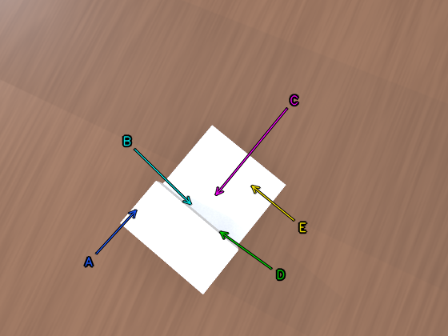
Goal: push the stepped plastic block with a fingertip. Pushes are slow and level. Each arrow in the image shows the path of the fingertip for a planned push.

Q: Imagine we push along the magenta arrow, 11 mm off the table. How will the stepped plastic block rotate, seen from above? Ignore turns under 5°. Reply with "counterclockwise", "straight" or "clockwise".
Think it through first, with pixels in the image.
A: The push goes from [286, 108] to [216, 194].
In the image, it goes mostly down.
The center of mass is at [199, 214].
The push's line passes through the center of mass.
Pushing down, through the center of mass, slides it with almost no turn.
Answer: straight
